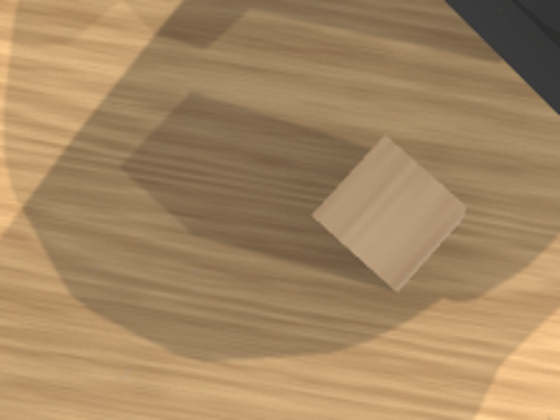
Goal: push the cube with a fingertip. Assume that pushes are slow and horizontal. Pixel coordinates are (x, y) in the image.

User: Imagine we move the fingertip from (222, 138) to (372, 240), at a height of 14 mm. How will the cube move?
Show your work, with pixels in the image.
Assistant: In the image, it goes mostly right.
The center of mass is at (391, 216).
The push's line passes below the center of mass.
Pushing right, below the center of mass, turns it counterclockwise.
Answer: It slides, and turns counterclockwise by about 45° (seen from above).
